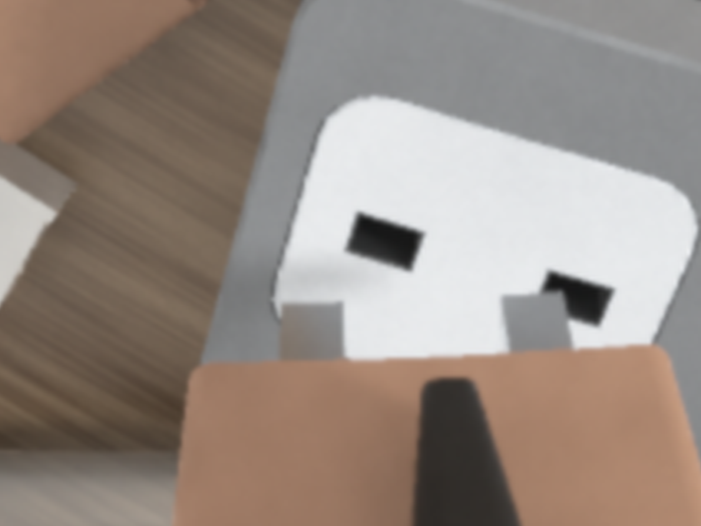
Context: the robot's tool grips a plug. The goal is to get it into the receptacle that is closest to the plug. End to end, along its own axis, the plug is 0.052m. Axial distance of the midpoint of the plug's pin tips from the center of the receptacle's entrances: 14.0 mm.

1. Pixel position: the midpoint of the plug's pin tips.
[422, 311]
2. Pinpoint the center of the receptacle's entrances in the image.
[479, 271]
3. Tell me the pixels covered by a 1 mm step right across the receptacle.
9.0
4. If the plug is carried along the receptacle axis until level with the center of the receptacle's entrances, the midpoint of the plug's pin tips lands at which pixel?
[438, 243]
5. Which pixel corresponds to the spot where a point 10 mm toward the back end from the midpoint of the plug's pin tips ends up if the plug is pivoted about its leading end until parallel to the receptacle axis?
[409, 366]
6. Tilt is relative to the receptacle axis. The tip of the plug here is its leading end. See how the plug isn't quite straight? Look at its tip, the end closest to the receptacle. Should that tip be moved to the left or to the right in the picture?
Right
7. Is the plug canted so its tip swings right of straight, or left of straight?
Left
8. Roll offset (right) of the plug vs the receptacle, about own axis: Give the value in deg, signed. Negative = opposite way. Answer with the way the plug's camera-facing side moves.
-16
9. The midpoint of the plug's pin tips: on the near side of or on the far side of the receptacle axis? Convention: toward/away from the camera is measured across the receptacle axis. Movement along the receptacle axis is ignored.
near side
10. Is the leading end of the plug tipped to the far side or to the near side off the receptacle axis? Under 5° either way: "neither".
neither
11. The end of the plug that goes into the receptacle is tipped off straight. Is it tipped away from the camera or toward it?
toward
